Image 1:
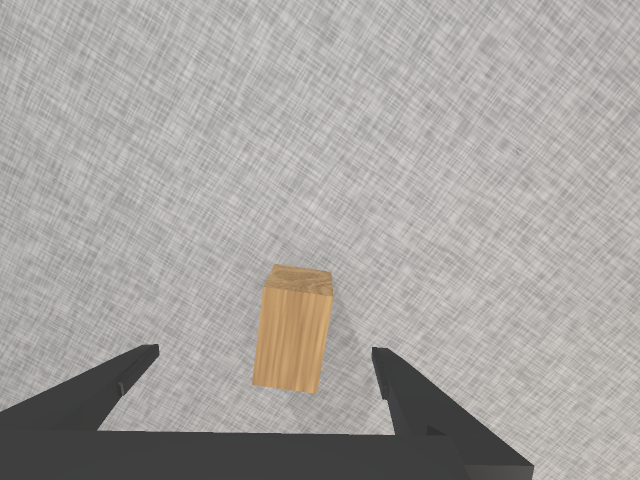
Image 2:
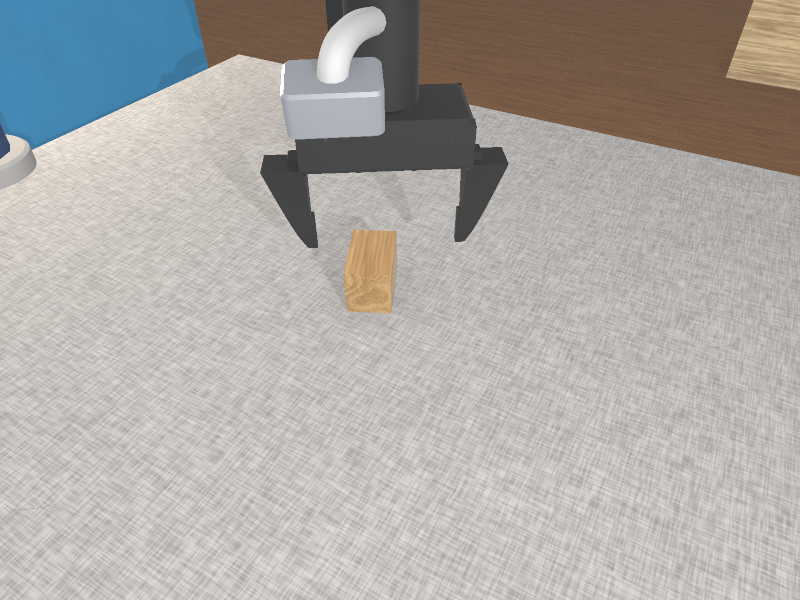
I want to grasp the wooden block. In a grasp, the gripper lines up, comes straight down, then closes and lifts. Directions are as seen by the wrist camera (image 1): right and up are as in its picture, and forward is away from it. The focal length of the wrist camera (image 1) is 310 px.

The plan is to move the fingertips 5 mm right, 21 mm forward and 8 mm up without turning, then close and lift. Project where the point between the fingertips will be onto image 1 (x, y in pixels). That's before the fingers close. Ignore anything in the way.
(282, 321)

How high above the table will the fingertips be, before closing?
20 mm

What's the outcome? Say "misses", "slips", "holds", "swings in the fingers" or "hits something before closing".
holds
